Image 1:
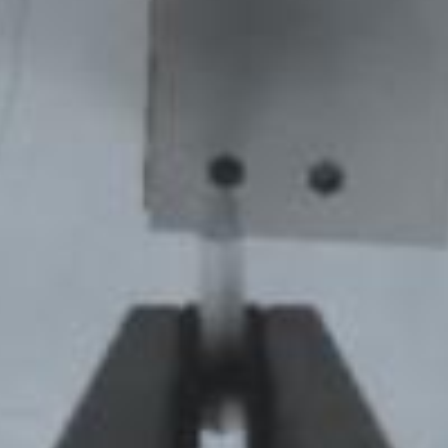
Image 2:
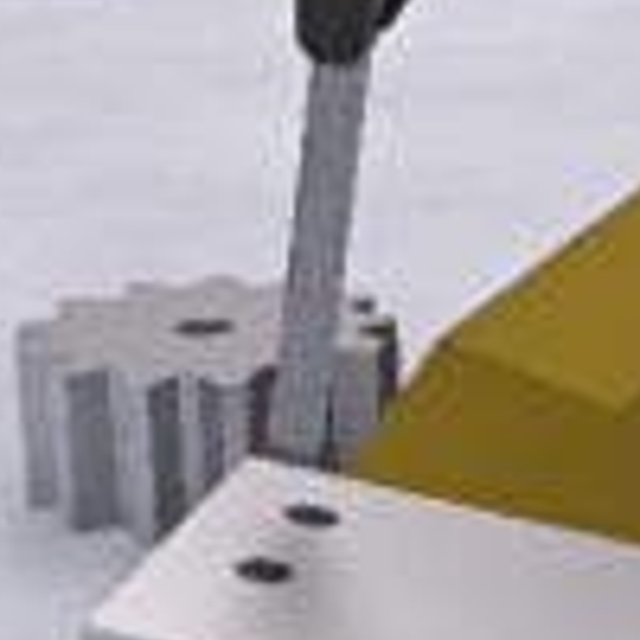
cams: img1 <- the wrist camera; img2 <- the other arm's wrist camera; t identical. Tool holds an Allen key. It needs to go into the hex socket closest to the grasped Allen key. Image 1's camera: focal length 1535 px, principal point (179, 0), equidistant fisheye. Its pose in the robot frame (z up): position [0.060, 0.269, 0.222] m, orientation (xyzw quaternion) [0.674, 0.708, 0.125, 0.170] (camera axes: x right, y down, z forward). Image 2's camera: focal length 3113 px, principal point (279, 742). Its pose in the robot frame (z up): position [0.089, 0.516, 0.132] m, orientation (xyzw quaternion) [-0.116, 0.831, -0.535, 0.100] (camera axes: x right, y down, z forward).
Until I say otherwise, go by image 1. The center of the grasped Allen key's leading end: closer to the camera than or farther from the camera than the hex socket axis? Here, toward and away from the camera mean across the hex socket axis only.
Farther
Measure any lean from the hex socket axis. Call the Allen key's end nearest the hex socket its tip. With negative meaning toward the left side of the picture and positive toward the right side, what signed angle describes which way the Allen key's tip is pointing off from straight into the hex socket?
-2°
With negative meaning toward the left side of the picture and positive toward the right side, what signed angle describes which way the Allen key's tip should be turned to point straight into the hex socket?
+2°
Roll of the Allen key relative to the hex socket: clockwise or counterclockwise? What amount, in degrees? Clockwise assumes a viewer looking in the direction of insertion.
Hard to tell from this view: somewhere between 5° clockwise and 24° counterclockwise. A closer look or another angle would help.
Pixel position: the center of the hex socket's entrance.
(226, 172)
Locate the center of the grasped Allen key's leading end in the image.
(222, 205)
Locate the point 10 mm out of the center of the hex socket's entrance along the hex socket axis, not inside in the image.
(223, 198)
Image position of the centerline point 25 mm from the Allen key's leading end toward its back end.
(222, 282)
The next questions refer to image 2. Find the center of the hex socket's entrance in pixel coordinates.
(311, 516)
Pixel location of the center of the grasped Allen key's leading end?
(295, 442)
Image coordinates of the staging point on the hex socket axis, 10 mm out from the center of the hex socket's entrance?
(325, 412)
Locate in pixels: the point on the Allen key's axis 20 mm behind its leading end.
(320, 229)
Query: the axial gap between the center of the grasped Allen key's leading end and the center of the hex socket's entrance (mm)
6
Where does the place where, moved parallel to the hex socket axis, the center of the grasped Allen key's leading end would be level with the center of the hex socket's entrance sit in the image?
(286, 509)
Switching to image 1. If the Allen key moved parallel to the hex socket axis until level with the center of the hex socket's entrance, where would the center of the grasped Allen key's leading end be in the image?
(224, 188)
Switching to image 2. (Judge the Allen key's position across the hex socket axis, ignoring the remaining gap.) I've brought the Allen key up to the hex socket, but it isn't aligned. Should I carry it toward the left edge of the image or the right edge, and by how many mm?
The right edge, 2 mm
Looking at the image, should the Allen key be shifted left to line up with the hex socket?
No
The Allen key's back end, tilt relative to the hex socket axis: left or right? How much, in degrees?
0°
